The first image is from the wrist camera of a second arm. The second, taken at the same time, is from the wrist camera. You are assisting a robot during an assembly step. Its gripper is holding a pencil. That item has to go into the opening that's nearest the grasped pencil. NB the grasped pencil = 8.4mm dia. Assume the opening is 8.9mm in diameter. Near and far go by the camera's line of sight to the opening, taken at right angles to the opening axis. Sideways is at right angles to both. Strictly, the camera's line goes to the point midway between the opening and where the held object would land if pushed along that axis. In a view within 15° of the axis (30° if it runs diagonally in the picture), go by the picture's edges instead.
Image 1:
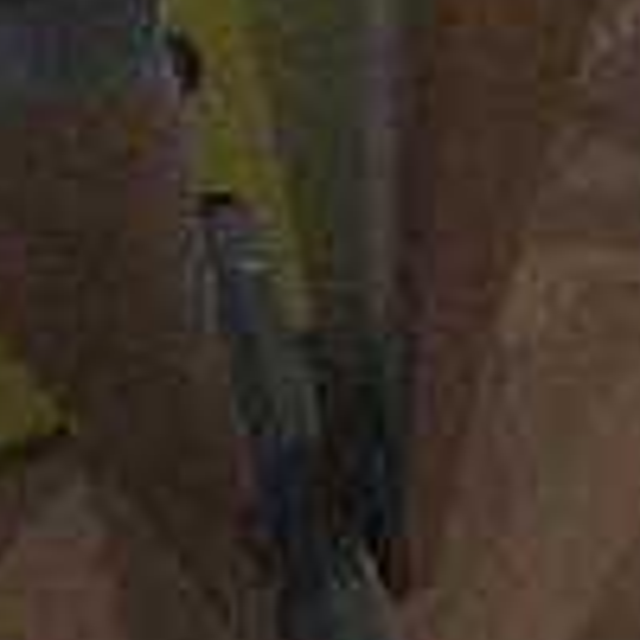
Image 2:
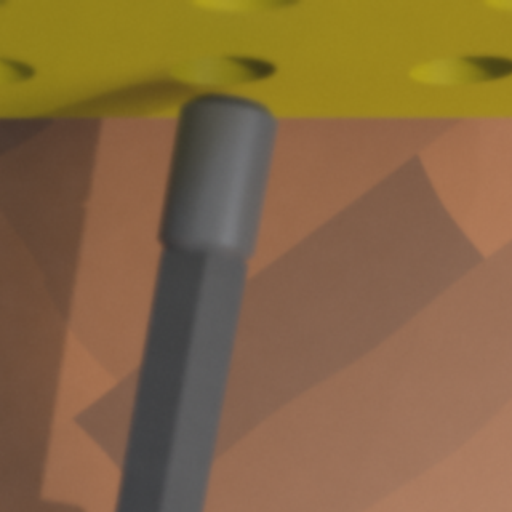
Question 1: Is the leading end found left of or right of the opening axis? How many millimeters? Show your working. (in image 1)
Leading end at (226, 236), opening at (212, 228)
Gap along the axis ≈ 2.8 mm
Pushed straight in, it lands at (218, 224)
Its miss has a component of 6.5 px right
Scale that way ≈ 9.11 px/mm
Offset = 6.5 / 9.11 = 0.7 mm
Answer: right, 0.7 mm

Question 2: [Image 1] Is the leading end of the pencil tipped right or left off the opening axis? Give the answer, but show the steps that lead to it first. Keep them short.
Leading end at (226, 236)
50 mm back along its center line: (304, 508)
If it were straight, that would be at (389, 472)
The difference has a component of 90.3 px left
At about 10.63 px/mm, that's 90.3 / 10.63 = 8.5 mm
Its back end leans asin(8.5 / 50) = 10° that way, so its leading end points right
Answer: right
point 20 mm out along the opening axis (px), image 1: (271, 313)
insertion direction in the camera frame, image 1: [-0.49, -0.51, 0.70]
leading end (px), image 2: (231, 104)
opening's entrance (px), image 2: (223, 71)
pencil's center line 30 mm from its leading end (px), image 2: (168, 456)
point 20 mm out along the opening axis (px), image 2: (221, 311)
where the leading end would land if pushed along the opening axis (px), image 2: (231, 70)
